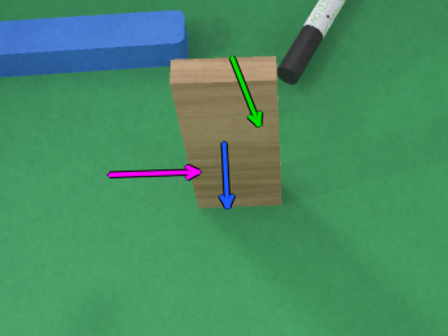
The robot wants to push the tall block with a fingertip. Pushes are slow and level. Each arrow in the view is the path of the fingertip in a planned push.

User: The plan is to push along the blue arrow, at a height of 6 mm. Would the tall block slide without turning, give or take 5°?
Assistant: No.
